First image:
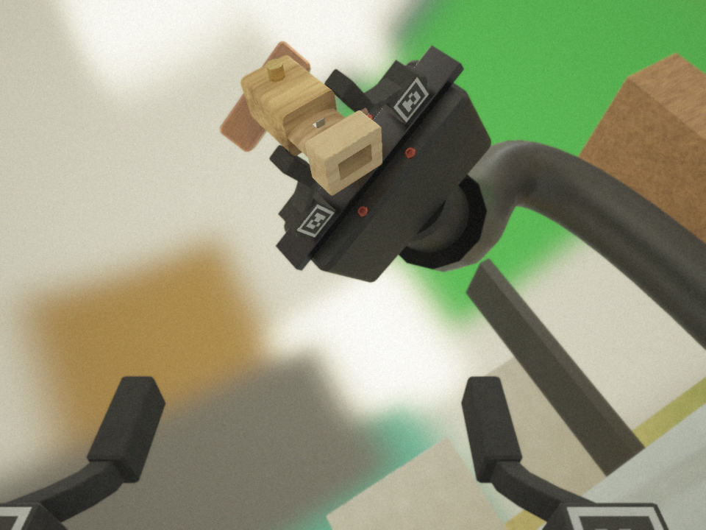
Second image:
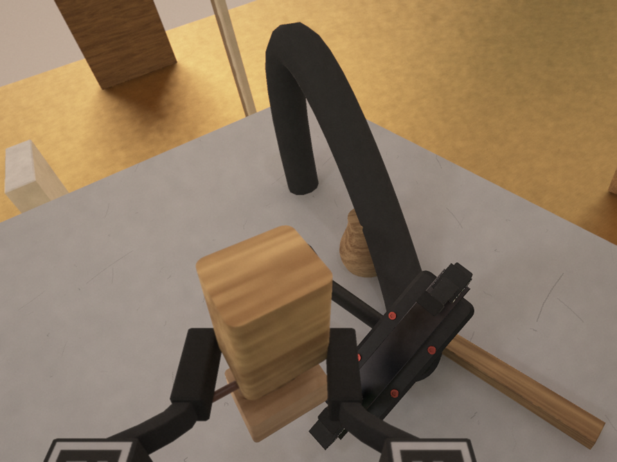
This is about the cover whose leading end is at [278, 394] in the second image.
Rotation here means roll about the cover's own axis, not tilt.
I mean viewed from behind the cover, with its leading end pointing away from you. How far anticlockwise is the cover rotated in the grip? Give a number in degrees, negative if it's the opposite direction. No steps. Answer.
31
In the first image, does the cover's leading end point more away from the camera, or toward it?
toward
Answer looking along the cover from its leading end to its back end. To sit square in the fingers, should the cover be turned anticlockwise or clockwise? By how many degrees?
anticlockwise, 31°
